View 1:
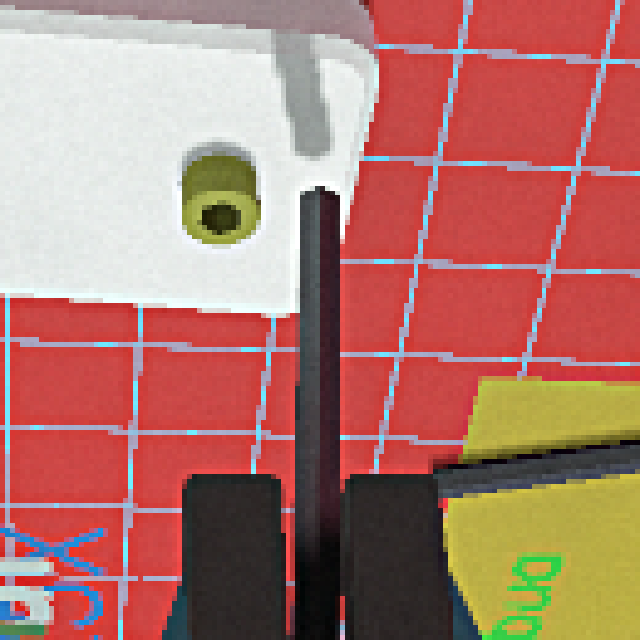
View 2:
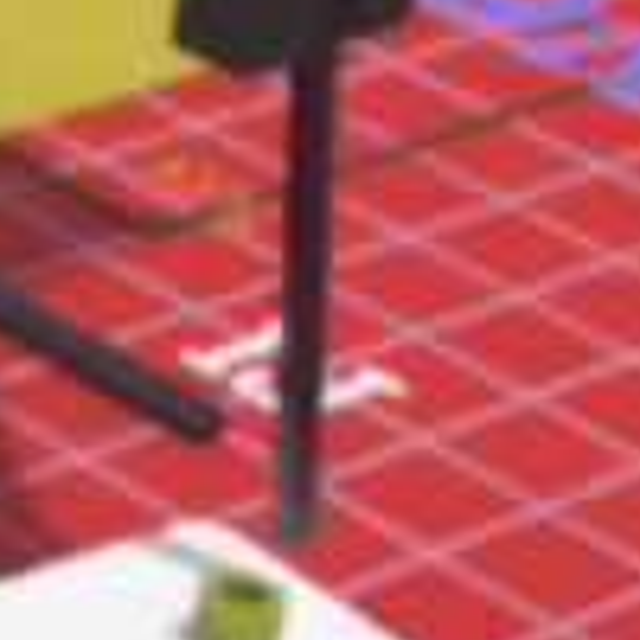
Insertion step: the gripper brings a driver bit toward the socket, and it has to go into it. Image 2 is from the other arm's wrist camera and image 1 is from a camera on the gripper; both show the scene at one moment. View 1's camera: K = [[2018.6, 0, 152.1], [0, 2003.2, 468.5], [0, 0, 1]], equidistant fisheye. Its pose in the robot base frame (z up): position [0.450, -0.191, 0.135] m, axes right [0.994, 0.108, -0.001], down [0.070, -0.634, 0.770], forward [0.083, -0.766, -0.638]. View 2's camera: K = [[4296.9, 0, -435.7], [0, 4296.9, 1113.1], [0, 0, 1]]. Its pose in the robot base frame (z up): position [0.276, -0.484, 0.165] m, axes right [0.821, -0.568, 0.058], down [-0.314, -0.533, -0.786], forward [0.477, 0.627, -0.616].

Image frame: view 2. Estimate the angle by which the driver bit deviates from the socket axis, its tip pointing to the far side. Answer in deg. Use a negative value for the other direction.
-1

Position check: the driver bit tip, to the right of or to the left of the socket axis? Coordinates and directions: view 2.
right

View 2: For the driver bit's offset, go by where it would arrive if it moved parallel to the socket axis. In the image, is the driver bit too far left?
No

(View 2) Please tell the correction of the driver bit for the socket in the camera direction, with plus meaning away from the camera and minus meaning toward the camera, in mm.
-7.9 mm

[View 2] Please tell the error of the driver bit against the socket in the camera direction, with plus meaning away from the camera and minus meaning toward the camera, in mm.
+7.9 mm

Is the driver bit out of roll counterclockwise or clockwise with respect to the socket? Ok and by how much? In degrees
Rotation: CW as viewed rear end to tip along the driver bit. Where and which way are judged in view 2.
Can't tell exactly from this view: probably between 8° clockwise and 22° counterclockwise. A closer look or another angle would help.

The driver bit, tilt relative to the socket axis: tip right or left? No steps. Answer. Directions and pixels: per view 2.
right

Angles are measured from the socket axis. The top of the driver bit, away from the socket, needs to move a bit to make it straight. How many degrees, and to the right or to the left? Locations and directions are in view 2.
7° to the right
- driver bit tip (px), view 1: (319, 200)
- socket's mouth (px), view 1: (221, 218)
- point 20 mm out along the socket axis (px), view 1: (226, 396)
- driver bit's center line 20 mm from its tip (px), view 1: (318, 358)
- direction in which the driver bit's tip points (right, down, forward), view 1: [0.07, -0.70, 0.71]
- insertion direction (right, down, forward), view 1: [0.00, -0.77, 0.64]
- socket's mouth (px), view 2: (242, 593)
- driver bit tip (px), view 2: (294, 540)
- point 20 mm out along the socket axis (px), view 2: (289, 334)
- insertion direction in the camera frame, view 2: [-0.06, 0.79, 0.62]
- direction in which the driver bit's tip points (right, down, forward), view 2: [0.06, 0.81, 0.59]
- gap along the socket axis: 0.3 mm
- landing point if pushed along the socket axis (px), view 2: (293, 544)
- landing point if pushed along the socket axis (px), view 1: (318, 197)
